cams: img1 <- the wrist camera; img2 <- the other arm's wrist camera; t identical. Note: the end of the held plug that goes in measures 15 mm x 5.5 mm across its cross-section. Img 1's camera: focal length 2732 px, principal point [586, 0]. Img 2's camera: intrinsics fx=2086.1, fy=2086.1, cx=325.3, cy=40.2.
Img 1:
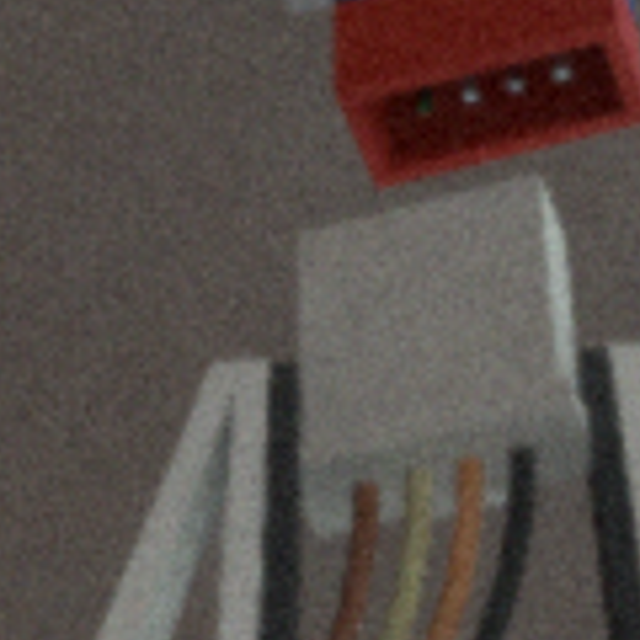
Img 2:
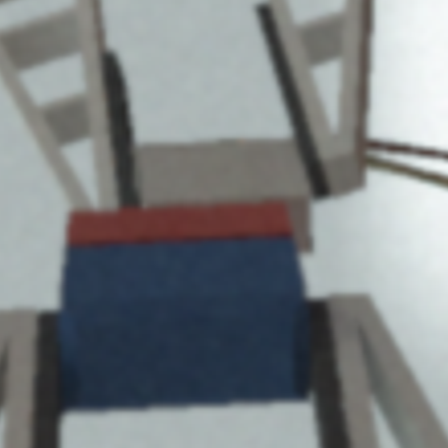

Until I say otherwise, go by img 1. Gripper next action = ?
Shift the held plug 4.3 mm right and 1.7 mm to the near side. Then slide it straight in.
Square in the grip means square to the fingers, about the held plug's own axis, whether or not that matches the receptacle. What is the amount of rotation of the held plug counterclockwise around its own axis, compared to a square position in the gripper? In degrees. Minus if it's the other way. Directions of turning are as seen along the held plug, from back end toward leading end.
16
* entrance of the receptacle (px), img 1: [494, 107]
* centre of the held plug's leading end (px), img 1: [432, 230]
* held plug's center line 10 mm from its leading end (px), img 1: [438, 352]
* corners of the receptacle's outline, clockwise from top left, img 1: [359, 102], [602, 41], [627, 112], [389, 171]
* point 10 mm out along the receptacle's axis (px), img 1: [502, 218]
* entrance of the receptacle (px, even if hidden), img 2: [178, 256]
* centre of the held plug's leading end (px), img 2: [228, 228]
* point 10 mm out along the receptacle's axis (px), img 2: [176, 220]
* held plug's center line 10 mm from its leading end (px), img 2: [223, 196]
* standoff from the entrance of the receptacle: 8.9 mm
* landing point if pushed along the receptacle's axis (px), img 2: [233, 260]
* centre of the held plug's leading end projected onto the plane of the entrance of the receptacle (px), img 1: [427, 131]
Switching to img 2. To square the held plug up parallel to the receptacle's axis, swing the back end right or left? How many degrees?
0°
